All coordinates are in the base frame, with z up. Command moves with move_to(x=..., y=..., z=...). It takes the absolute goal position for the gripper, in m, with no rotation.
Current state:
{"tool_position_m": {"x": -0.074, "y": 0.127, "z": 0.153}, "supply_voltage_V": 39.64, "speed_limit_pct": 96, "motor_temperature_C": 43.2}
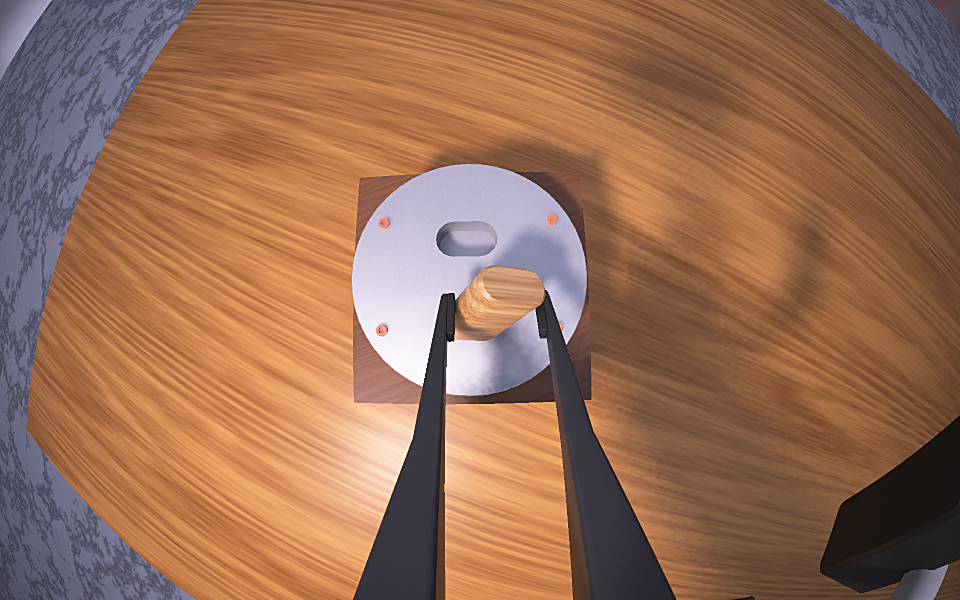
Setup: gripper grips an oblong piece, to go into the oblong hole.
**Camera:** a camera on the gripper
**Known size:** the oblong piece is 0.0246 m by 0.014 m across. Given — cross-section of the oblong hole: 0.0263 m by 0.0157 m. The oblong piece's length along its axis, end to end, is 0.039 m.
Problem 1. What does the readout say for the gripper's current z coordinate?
0.153 m
